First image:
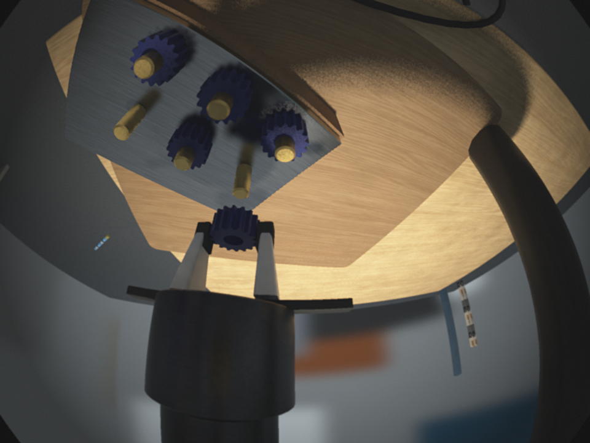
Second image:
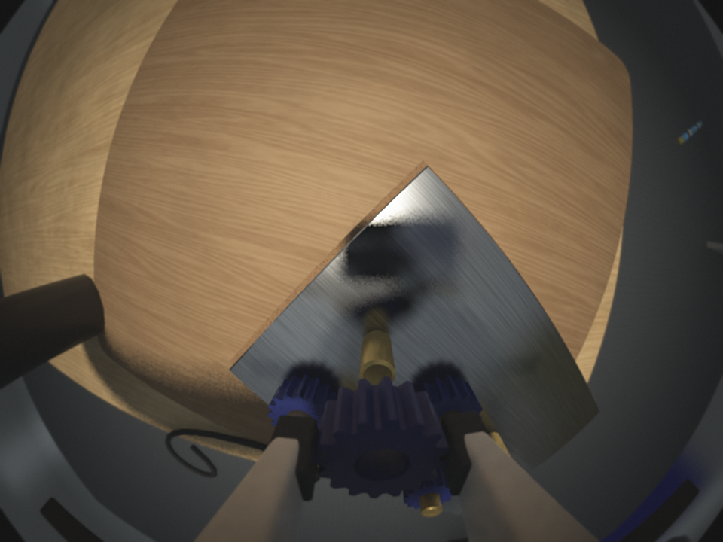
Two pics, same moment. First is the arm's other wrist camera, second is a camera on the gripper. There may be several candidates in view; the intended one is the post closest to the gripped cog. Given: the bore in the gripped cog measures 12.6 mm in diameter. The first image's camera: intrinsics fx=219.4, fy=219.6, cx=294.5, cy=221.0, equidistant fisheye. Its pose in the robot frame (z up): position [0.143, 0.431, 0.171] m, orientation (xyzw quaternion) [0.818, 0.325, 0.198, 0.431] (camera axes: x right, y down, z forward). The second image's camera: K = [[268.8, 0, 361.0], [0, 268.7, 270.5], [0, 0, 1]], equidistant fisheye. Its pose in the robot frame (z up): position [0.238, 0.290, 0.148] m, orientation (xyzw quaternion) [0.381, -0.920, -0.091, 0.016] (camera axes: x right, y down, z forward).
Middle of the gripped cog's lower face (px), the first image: (236, 219)
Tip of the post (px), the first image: (240, 194)
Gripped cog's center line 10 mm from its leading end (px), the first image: (234, 232)
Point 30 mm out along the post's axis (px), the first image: (236, 230)
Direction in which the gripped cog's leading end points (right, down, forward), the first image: [0.00, -0.83, 0.56]
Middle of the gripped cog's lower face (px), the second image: (378, 421)
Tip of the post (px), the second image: (377, 376)
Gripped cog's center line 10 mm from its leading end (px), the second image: (380, 448)
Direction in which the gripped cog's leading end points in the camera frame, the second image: [0.00, -0.19, 0.98]
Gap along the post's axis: 22.0 mm
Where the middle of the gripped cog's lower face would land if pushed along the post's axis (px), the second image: (377, 378)
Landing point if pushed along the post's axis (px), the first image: (240, 193)

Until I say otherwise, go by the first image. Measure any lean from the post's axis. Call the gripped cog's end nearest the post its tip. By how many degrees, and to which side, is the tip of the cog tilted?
2.4° to the right

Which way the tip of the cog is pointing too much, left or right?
It points too much to the right.

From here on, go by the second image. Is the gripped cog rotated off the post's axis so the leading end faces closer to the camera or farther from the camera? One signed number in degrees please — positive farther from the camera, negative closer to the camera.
-0.9
